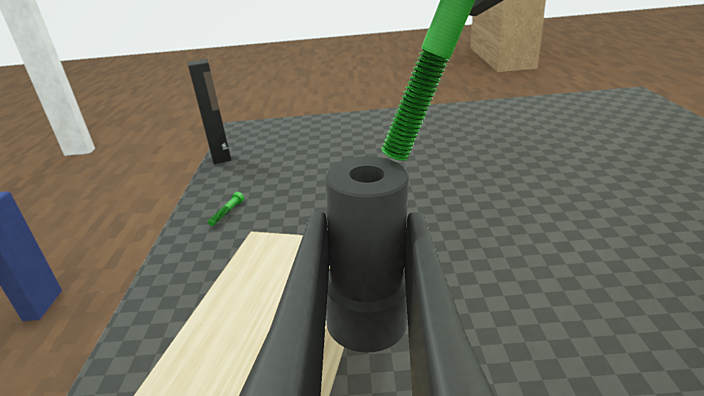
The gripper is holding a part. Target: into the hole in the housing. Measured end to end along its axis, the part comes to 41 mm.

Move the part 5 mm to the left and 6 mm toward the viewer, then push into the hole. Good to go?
No. Tilt the part's back end 20° to the left and 6° toward the viewer, pivoting on its tip. Then make that move, and push it straight in.
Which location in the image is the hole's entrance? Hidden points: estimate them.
(366, 173)
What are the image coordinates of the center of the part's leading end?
(394, 154)
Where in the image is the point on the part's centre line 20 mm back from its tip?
(432, 60)
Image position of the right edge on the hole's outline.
(384, 174)
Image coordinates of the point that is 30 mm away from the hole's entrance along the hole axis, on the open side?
(367, 12)
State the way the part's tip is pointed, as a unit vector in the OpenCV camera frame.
[-0.33, 0.85, 0.42]
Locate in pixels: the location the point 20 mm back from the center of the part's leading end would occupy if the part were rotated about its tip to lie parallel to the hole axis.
(397, 56)
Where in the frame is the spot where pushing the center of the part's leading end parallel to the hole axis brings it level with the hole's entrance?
(393, 160)
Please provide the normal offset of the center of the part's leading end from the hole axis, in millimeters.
8
